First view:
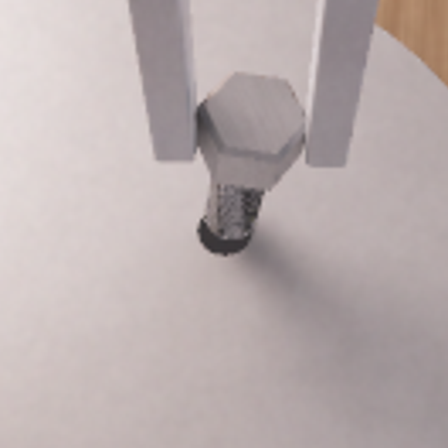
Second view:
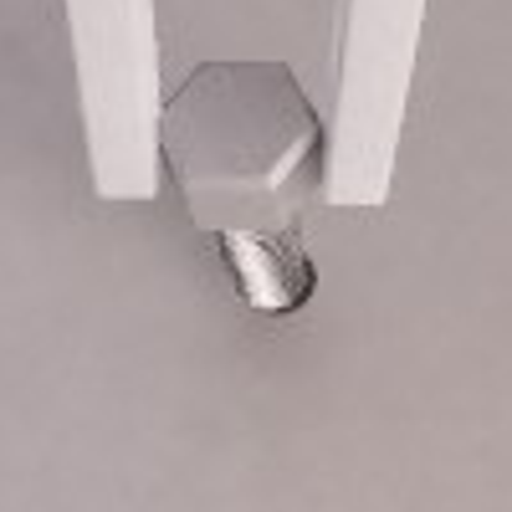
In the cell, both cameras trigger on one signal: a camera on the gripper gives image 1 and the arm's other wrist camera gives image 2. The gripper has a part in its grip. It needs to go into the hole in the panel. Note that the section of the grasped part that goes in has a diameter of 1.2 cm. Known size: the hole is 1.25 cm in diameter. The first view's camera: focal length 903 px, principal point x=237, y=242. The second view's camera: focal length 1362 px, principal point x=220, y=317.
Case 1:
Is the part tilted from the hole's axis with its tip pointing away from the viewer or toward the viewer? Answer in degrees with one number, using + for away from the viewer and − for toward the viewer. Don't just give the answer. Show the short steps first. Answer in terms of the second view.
If it were straight, the part would be seen about 28° from end-on
It's seen about 28° from end-on
Its back end leans 28 - 28 = 0°
Answer: 0
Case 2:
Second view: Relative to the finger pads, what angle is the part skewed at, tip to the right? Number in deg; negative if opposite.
7
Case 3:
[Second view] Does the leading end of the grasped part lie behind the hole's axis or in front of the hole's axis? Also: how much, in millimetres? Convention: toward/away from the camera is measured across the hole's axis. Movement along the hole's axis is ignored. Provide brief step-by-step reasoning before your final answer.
The second view: tip at x=268, y=276, hole at x=275, y=277
The first view: tip at x=230, y=217, hole at x=224, y=230
Let g be the gap along the axis, d the offset away from the second view's camera, and s the offset to the right in the second view
s ≈ -1.1 mm
In the second view it looks 0.2 mm out along the axis: 0.46 g + 0.89 d + 0.01 s = 0.2
In the first view it looks 3.0 mm out along the axis: 0.45 g - 0.89 d + 0.1 s = 3.0
Solving: g = 3.6 mm, d = -1.6 mm
Answer: 1.6 mm in front
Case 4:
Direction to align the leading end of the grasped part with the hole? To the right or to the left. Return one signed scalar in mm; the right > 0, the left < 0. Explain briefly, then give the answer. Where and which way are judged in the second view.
Tip at x=268, y=276, hole at x=275, y=277
Gap along the axis ≈ 3.5 mm
Pushed straight in, it lands at x=267, y=287
Its miss has a component of 7.4 px to the left
Scale that way ≈ 6.59 px/mm
Offset = 7.4 / 6.59 = 1.1 mm
Answer: 1.1
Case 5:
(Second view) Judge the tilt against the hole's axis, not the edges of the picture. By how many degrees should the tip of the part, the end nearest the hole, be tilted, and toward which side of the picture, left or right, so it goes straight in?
7° to the left
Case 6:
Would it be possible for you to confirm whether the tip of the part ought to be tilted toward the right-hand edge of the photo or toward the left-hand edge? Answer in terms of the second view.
It ought to be tilted toward the left-hand edge.
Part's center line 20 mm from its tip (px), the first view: x=241, y=172
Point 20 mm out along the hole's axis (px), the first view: x=223, y=187
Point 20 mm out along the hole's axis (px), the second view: x=280, y=211
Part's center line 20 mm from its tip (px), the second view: x=253, y=208
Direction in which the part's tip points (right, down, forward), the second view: [0.13, 0.43, 0.89]
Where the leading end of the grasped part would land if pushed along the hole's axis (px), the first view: x=230, y=224
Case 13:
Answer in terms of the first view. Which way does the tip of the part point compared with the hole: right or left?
Left
